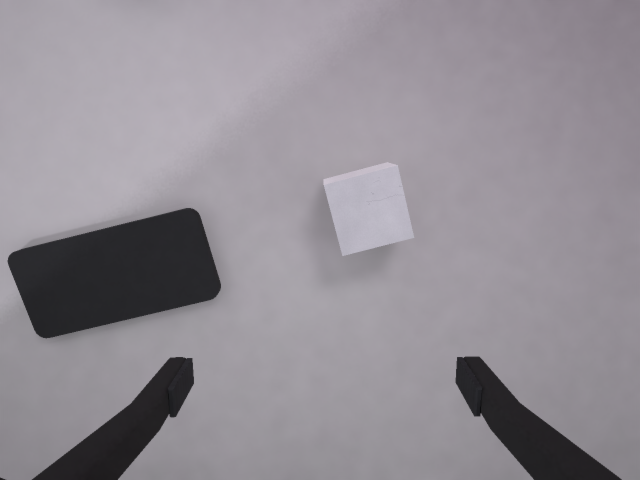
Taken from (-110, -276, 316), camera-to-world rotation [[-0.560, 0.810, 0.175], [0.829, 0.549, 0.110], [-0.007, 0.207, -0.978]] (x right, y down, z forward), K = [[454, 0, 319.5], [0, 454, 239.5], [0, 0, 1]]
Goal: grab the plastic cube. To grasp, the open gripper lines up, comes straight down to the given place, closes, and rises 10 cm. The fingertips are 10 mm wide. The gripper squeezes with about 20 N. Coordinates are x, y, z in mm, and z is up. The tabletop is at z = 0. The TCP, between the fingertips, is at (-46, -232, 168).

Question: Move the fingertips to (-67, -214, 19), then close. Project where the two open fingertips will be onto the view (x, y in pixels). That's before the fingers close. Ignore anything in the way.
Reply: (293, 251) and (432, 250)

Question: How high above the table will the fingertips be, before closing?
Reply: 19 mm

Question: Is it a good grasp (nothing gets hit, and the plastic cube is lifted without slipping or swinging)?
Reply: No.

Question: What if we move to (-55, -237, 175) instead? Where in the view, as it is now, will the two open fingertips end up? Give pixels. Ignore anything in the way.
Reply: (187, 349) and (464, 348)

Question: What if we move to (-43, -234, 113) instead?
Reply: (218, 314) and (414, 313)

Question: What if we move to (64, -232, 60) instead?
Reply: (152, 419) and (299, 419)

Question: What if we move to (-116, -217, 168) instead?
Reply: (338, 230) and (620, 229)
